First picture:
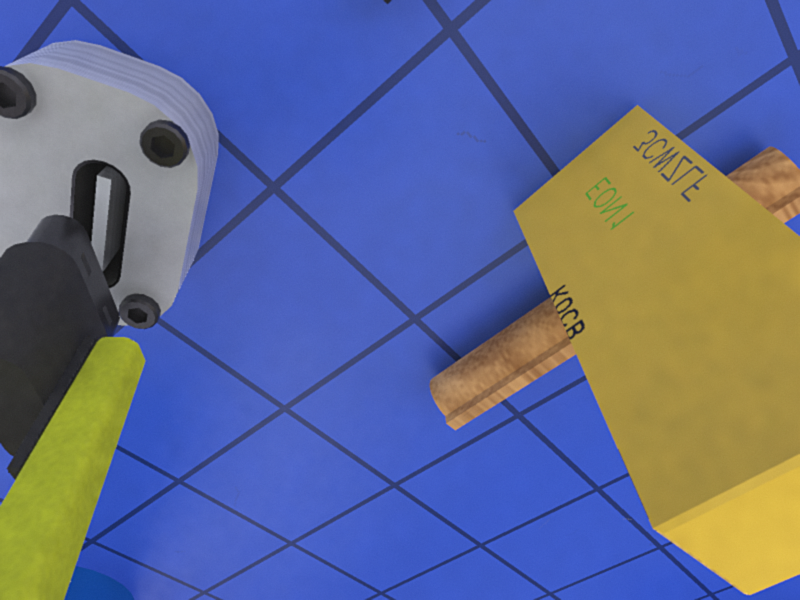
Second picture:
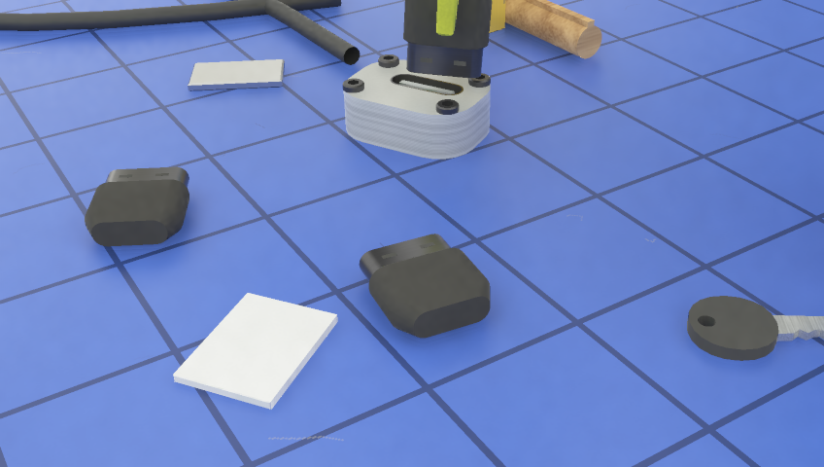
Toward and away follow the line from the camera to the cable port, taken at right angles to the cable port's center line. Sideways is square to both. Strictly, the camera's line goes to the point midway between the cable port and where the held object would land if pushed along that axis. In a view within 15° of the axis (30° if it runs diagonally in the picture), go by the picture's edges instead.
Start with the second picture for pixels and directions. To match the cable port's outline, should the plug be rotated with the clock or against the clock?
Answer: with
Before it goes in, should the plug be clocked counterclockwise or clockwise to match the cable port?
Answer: clockwise
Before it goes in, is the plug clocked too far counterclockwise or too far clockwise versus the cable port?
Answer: counterclockwise
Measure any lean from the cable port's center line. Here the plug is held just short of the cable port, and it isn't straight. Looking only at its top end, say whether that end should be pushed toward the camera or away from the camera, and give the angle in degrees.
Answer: Toward the camera, 5.6°
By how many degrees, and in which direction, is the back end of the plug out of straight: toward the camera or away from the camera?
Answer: 5.6°, away from the camera
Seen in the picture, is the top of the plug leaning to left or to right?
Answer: right
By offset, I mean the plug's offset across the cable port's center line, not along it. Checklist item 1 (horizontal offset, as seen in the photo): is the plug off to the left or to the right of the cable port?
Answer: Right
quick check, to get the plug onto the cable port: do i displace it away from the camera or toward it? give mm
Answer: away from the camera, 2.9 mm
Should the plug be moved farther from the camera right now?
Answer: Yes
